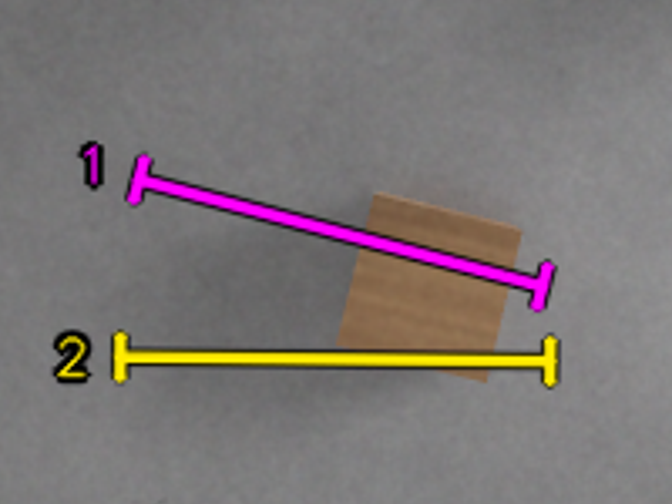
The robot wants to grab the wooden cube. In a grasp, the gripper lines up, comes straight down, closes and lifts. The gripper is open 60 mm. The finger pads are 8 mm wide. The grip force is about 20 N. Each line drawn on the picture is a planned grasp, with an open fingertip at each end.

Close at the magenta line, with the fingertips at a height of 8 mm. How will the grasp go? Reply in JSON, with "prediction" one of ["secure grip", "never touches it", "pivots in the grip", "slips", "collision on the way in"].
{"prediction": "secure grip"}
